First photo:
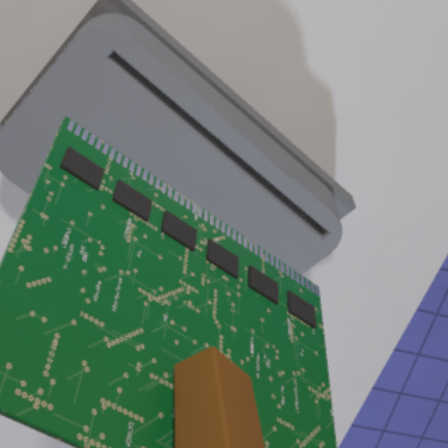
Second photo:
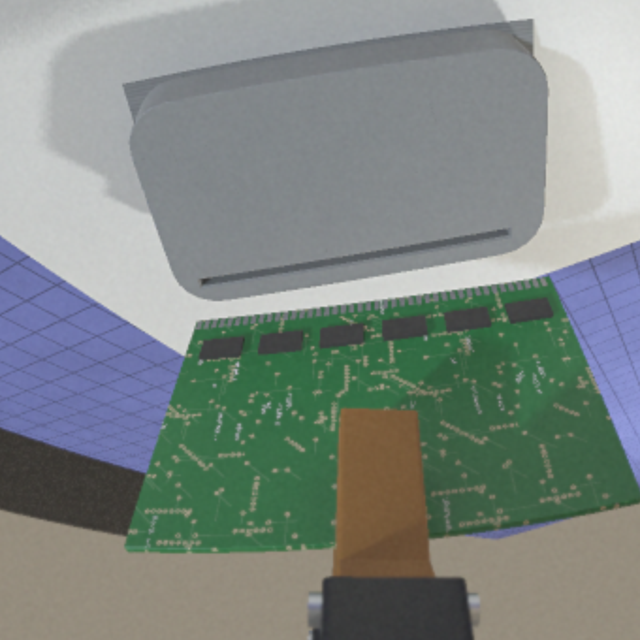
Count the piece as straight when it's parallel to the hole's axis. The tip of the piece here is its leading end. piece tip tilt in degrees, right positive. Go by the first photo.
2

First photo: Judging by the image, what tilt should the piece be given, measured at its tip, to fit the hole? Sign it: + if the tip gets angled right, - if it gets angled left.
-2°

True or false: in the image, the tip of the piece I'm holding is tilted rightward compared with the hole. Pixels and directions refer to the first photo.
True

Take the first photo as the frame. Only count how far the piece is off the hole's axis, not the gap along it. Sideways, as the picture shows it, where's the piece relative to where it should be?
Too far left

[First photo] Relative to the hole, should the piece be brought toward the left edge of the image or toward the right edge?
It should be brought toward the right edge.

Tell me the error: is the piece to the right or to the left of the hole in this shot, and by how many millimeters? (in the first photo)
To the left, 5.6 millimeters

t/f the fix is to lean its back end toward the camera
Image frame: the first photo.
true

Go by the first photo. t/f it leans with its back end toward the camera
false

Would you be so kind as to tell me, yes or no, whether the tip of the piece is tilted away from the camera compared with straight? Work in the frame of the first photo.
No

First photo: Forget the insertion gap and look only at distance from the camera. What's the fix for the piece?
Move it toward the camera.

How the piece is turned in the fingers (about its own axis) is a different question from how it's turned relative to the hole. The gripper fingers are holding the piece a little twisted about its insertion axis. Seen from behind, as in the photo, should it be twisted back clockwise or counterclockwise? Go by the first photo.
Clockwise
